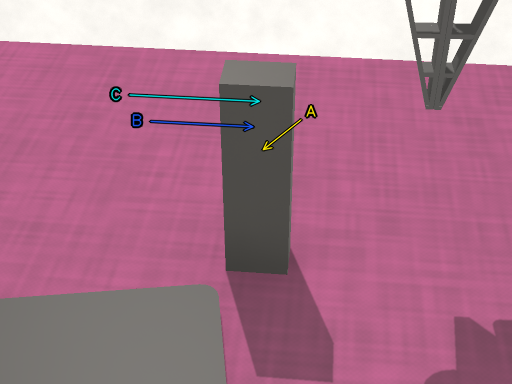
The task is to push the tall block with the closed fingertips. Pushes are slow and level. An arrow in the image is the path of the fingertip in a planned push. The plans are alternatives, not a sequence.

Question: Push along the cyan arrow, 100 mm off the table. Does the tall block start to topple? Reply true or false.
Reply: true

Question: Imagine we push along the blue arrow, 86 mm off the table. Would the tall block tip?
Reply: Yes
